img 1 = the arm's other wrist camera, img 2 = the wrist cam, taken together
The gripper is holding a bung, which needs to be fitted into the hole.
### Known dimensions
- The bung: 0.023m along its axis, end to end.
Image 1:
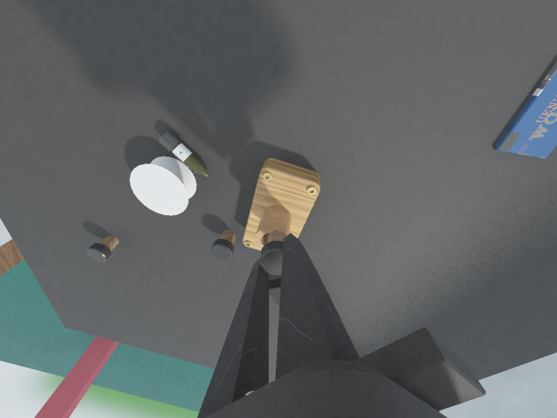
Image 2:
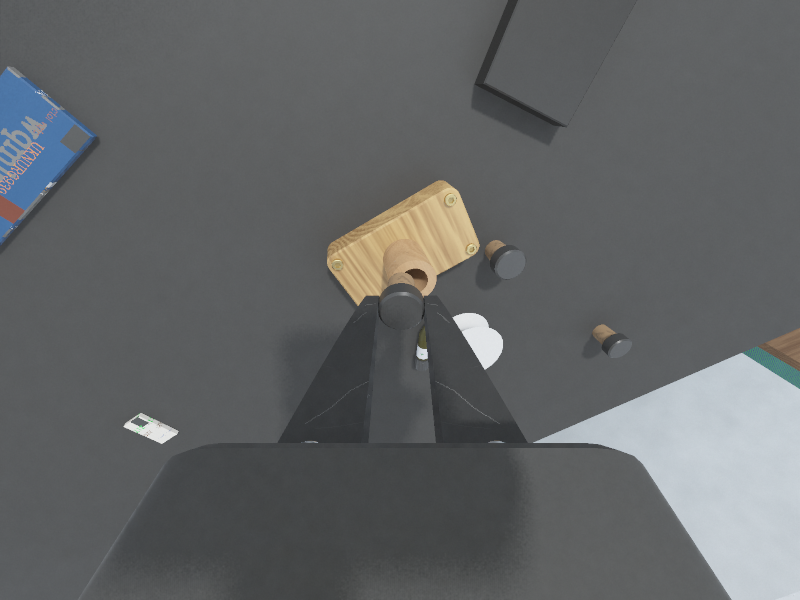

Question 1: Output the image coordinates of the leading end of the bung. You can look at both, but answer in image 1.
(277, 238)
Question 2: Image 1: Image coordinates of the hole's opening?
(271, 241)
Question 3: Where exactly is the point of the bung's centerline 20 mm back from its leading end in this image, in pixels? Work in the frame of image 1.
(277, 259)
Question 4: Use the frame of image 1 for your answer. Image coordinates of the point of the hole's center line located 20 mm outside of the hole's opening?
(265, 265)
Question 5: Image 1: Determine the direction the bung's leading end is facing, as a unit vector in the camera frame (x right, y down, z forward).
[0.01, -0.47, 0.88]
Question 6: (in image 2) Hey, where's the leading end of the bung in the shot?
(401, 283)
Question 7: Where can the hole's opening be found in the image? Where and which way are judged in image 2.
(413, 281)
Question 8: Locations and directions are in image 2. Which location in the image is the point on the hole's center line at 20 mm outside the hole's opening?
(423, 305)
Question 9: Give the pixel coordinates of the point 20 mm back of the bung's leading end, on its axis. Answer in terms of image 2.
(401, 308)
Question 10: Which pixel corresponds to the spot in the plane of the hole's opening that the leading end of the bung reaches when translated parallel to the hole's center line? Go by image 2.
(400, 282)
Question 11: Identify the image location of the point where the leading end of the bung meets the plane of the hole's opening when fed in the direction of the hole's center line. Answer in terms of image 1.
(277, 237)
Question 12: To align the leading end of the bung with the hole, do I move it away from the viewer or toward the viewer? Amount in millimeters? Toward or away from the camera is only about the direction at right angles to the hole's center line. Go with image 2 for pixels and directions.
Away, 2 mm
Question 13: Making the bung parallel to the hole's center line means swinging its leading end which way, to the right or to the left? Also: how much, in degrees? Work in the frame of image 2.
Left, 9.6°
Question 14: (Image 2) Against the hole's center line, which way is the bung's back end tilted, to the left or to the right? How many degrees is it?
Left, 9.6°
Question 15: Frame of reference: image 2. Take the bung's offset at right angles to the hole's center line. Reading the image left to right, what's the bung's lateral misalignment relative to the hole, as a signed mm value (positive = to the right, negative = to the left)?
-6 mm
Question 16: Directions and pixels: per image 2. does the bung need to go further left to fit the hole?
no
